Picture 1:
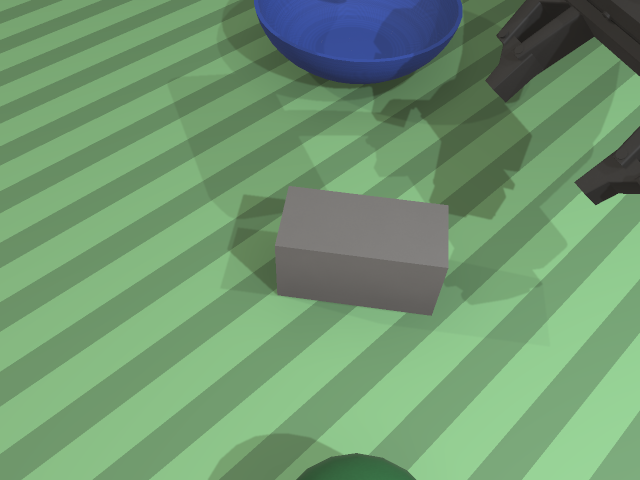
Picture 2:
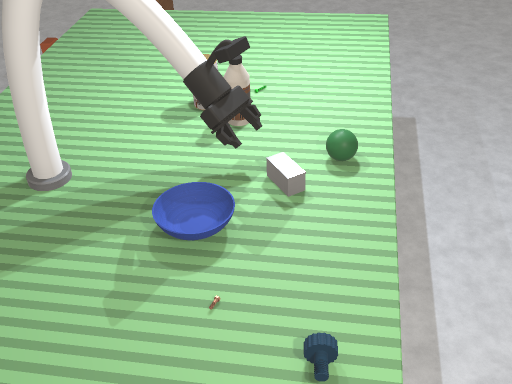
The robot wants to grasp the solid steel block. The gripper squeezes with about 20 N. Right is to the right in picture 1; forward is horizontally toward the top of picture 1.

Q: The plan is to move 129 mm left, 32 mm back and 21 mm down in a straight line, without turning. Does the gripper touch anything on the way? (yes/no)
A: no
